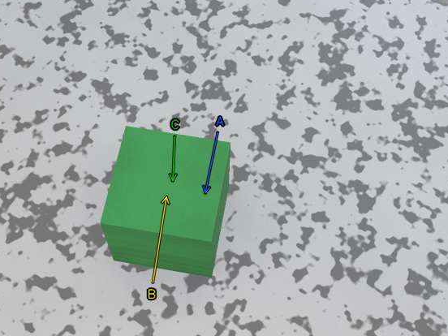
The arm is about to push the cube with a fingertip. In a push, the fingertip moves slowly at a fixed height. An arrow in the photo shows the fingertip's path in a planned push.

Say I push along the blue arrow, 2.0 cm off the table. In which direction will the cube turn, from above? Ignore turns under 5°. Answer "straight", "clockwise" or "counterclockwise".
clockwise
